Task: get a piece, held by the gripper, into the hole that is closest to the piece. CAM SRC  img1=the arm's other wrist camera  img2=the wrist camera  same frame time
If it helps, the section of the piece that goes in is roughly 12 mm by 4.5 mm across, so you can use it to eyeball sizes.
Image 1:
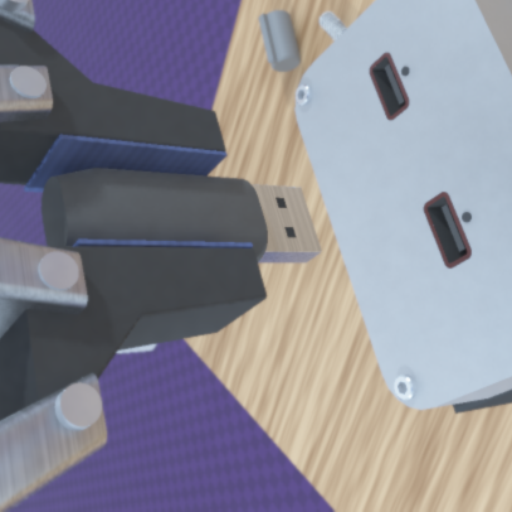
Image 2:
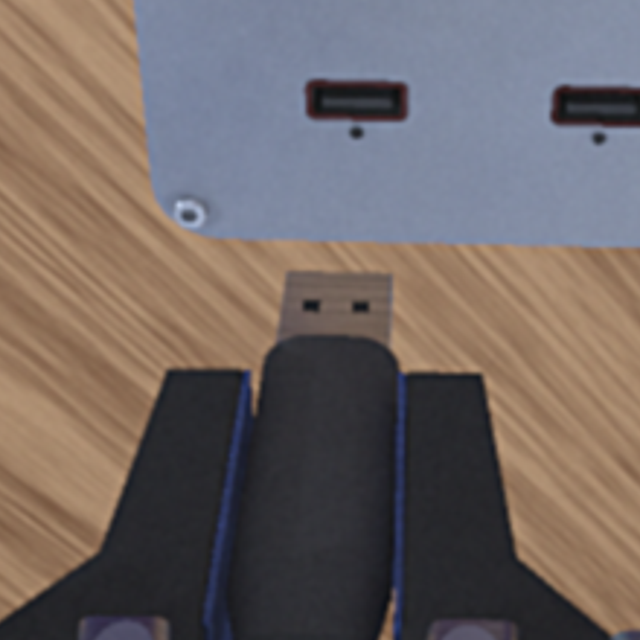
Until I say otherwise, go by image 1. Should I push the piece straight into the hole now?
Yes. It's lined up and straight, so guide it straight in.
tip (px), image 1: (304, 224)
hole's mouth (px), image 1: (446, 229)
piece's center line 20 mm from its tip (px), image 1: (204, 221)
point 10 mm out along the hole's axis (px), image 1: (412, 228)
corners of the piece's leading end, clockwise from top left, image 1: (286, 199), (301, 186), (323, 251), (306, 263)
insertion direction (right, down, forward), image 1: [0.81, 0.04, 0.58]
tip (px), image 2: (339, 285)
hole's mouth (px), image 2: (356, 100)
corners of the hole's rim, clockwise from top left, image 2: (311, 84), (402, 86), (401, 116), (312, 114)
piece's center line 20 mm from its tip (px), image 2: (325, 427)
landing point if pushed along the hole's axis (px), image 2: (356, 100)
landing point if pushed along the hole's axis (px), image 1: (447, 230)
